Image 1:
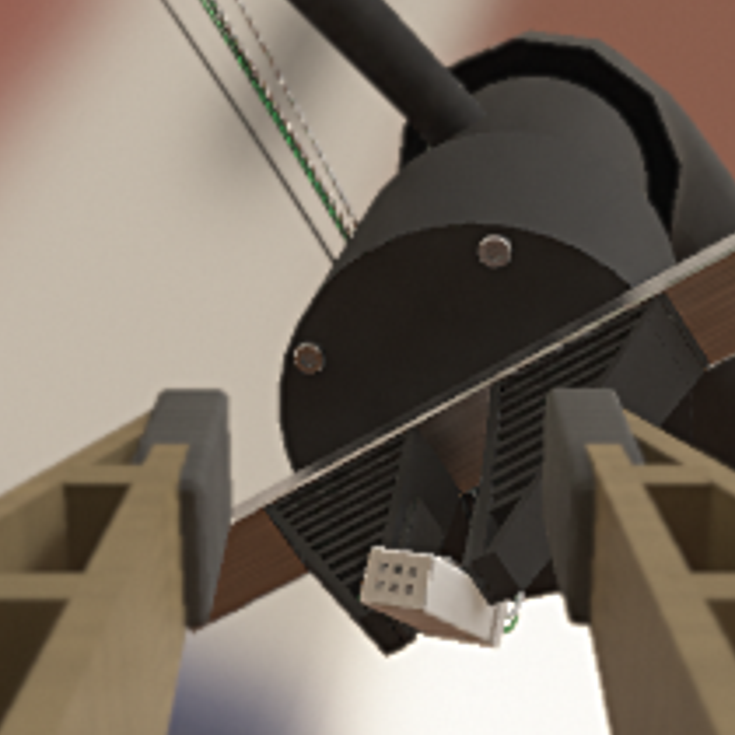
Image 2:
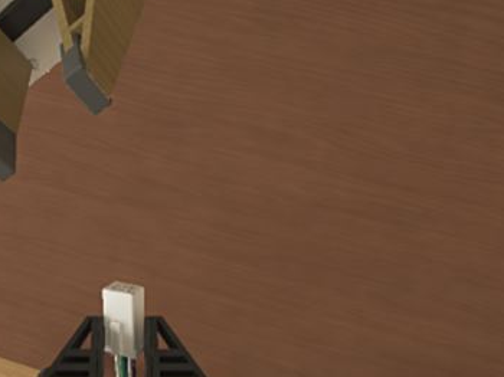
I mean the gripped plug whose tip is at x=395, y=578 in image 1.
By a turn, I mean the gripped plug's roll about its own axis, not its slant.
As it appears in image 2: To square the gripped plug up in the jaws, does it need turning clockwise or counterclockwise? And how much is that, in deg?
31° counterclockwise
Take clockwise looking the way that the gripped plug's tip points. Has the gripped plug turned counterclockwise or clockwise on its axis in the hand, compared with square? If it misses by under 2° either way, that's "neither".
Counterclockwise
